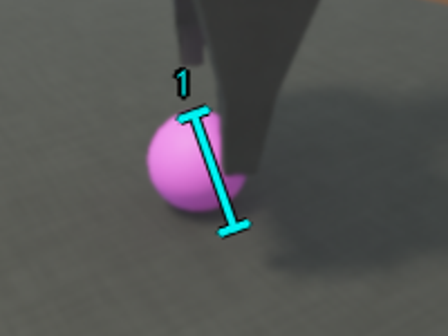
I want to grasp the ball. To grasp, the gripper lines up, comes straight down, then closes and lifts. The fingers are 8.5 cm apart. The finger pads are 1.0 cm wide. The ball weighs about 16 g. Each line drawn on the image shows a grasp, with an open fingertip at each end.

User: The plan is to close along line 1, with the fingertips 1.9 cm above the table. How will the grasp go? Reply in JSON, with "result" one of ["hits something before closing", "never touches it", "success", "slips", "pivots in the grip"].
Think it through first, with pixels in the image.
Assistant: Open fingertips: (193, 114) and (234, 228)
Way in: clear.
The fingers overlap it by 1.8 cm from their tips.
Width at the pads: 3.6 cm
Once gripped, the pads press on it about 10° from head-on.
Weight: about 16 g
Center of mass: (198, 161), 0.5 cm horizontally from the middle of where it's gripped
The pads can hold that.
Answer: {"result": "success"}
